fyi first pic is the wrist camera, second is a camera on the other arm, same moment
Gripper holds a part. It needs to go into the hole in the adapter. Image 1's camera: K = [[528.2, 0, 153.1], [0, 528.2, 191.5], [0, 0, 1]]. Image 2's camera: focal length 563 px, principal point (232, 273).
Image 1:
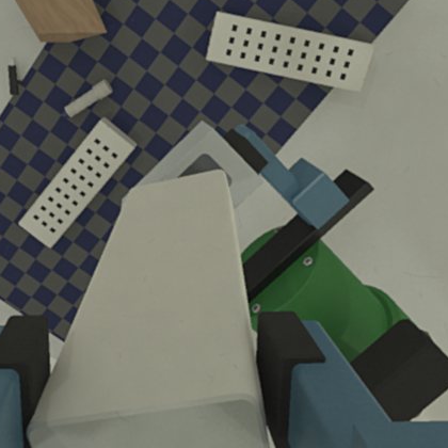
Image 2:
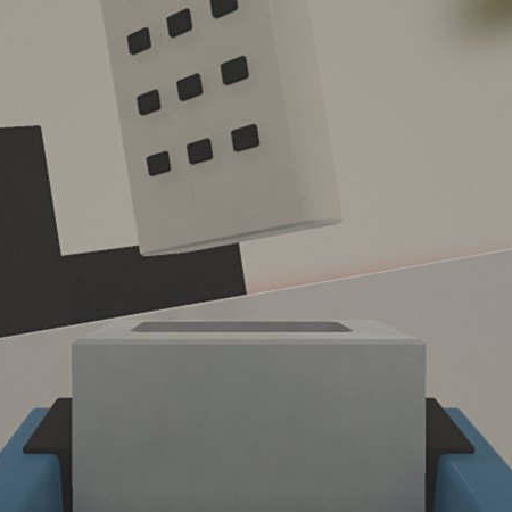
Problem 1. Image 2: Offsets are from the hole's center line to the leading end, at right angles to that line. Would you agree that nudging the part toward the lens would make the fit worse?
No

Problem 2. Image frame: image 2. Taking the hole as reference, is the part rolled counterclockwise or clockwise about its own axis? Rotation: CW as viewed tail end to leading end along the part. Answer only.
Clockwise

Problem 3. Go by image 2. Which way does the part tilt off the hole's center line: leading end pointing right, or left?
Right

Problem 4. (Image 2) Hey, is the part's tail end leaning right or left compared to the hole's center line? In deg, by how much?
Left, 9 deg

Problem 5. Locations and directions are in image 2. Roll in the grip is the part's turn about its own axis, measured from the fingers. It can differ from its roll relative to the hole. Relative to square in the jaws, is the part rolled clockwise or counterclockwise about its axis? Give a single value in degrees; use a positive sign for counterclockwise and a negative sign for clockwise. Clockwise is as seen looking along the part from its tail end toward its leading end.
14
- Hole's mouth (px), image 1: (186, 198)
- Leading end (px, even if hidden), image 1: (180, 199)
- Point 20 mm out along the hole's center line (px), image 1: (191, 209)
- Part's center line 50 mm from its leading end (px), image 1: (173, 251)
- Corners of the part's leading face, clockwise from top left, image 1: (129, 189), (223, 169), (231, 208), (140, 227)
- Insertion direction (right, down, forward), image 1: [-0.03, -0.21, 0.98]
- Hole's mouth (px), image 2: (240, 326)
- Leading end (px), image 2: (239, 240)
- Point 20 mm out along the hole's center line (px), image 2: (240, 221)
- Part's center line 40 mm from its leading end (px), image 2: (207, 41)
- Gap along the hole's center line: 16.6 mm
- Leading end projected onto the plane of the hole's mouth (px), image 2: (239, 323)
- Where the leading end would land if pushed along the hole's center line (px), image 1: (177, 190)

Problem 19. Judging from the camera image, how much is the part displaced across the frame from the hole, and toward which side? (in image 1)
3.8 mm toward the left

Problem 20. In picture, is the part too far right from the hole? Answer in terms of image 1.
No
